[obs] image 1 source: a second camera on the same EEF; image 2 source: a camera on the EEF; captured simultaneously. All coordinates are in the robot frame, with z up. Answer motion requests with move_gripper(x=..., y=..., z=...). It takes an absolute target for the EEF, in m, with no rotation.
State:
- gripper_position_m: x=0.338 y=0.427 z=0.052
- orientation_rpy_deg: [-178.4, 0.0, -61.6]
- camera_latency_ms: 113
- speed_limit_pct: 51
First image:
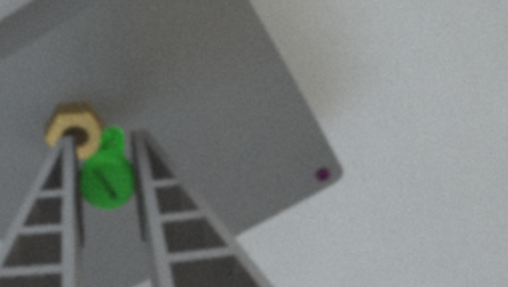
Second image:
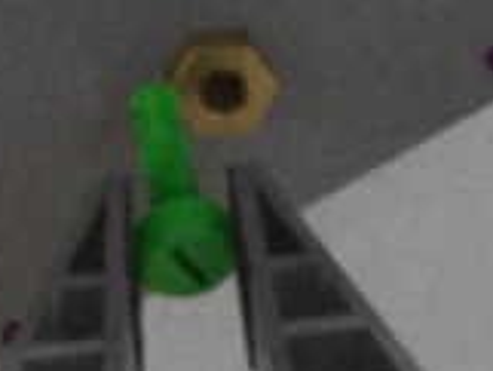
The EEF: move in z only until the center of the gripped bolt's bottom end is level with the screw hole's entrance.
move_gripper(x=0.338, y=0.427, z=0.051)
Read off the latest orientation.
[-178.4, 0.0, -61.6]
